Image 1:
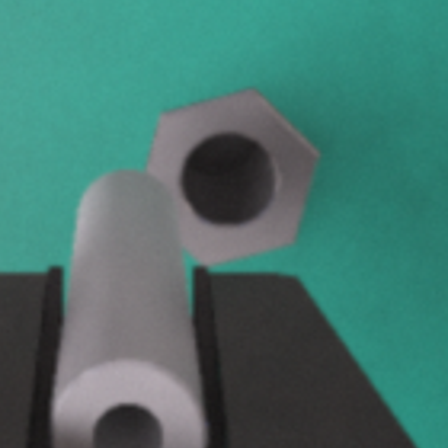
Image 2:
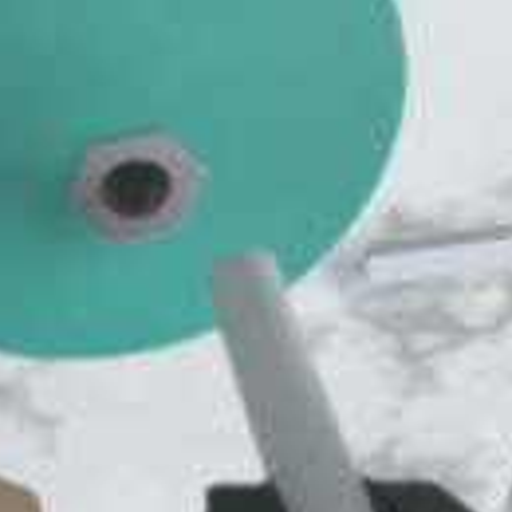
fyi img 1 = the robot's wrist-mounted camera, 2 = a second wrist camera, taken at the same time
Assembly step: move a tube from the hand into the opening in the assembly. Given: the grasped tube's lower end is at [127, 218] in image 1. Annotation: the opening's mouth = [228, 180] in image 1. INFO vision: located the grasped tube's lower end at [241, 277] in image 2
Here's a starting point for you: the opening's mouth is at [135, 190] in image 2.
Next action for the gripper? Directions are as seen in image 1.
Shift the tube 10.5 mm right. Then slide it straight in.

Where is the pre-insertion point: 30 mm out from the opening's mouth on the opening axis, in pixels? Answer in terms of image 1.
[249, 248]

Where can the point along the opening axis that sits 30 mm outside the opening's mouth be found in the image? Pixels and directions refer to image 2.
[175, 338]

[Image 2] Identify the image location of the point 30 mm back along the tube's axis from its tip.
[304, 456]

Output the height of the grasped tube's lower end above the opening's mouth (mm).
18.8 mm

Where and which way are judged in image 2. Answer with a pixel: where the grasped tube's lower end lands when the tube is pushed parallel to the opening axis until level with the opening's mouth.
[210, 190]

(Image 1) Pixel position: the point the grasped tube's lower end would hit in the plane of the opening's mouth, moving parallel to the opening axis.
[127, 178]
